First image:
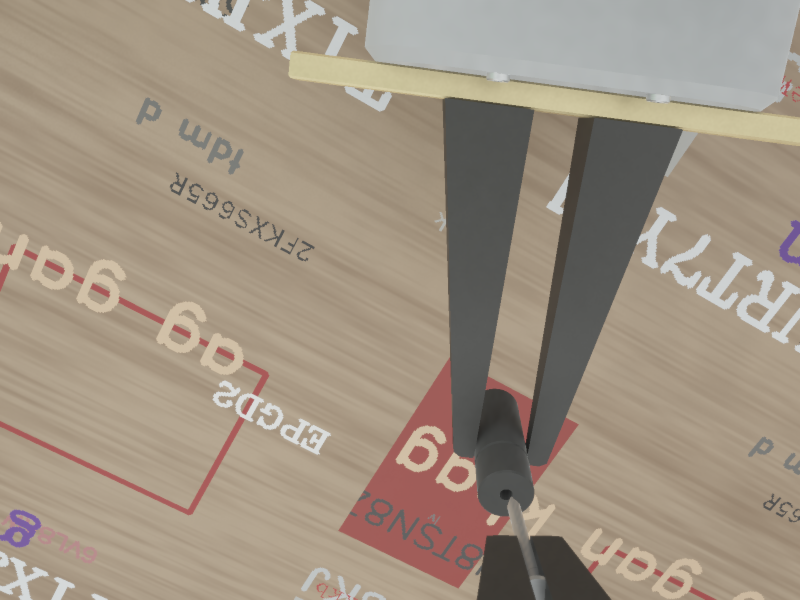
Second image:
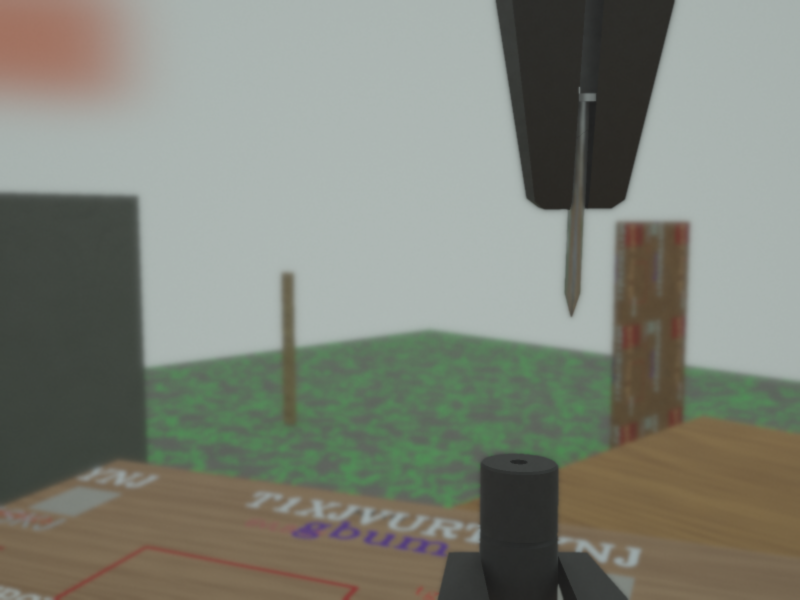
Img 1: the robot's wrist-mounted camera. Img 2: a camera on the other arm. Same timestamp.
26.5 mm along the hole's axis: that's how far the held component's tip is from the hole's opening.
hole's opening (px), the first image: (506, 494)
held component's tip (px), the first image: (511, 497)
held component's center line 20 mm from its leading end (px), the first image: (526, 552)
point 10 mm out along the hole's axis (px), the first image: (510, 521)
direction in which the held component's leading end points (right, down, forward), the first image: [0.01, -0.23, 0.97]
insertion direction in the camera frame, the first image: [0.04, -0.39, 0.92]
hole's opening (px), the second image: (519, 461)
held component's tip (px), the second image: (571, 317)
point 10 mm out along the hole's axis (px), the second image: (519, 404)
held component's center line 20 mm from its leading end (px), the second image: (577, 181)
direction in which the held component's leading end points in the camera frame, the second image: [0.01, 0.98, 0.22]
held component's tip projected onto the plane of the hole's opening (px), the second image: (569, 494)
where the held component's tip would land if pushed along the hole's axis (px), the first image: (500, 425)

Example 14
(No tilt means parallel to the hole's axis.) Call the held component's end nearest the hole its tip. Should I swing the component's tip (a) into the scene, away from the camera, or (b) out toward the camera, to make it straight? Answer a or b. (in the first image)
b

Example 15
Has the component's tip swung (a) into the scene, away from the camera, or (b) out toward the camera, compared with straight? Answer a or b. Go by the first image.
a

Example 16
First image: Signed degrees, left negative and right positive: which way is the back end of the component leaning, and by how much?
+3°

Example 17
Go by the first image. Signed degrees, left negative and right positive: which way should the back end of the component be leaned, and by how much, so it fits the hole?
-3°

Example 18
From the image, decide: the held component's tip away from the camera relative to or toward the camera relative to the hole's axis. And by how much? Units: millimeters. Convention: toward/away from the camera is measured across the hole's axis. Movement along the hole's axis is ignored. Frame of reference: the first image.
19.3 mm toward

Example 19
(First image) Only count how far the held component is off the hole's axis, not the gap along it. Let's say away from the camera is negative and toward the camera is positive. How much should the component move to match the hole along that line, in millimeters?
-19.3 mm
